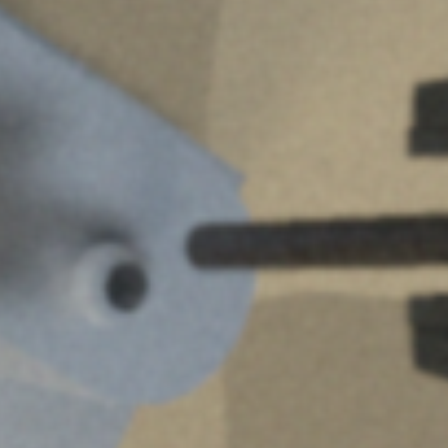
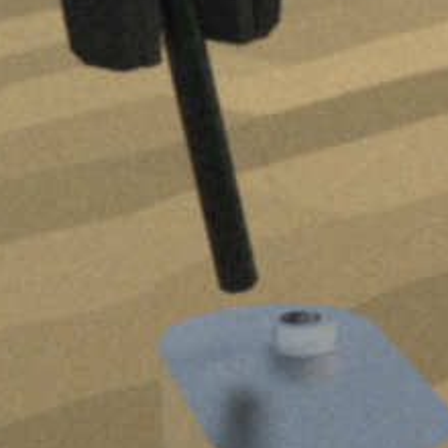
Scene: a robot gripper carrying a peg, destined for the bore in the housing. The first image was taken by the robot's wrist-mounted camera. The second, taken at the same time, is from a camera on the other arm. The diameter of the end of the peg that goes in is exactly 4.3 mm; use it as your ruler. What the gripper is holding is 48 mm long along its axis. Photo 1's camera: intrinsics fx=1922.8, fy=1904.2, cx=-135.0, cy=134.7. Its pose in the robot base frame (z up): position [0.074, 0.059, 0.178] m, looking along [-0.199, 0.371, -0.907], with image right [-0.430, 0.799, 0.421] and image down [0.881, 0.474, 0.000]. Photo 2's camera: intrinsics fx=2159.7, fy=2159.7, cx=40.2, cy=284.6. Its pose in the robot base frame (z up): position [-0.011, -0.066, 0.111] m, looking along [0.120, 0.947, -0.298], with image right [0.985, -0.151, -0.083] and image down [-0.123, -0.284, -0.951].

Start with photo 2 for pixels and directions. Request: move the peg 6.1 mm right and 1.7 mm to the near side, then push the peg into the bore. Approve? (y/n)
No. Tilt the peg's back end 9 degrees right and 4 degrees to the near side, pivoting on its leading end. Then make that move, and slide it straight in.

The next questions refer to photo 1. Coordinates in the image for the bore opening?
(126, 286)

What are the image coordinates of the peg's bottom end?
(198, 247)

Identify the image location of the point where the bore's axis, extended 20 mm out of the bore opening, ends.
(268, 305)

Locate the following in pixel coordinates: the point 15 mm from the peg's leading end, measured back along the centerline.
(330, 243)

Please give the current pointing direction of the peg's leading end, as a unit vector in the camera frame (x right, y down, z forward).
[-0.56, 0.07, 0.83]

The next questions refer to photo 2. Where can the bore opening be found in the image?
(300, 317)

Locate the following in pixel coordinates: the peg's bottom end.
(240, 289)

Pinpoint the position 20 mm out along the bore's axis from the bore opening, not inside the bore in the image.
(290, 133)

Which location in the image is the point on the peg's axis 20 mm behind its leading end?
(199, 107)

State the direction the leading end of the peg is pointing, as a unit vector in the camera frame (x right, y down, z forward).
[0.23, 0.95, 0.21]

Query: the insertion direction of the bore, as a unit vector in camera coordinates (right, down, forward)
[0.08, 0.95, 0.30]

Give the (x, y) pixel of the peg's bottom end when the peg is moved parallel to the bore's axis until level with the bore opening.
(241, 315)

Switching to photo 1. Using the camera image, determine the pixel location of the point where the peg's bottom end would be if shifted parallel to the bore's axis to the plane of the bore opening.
(178, 245)
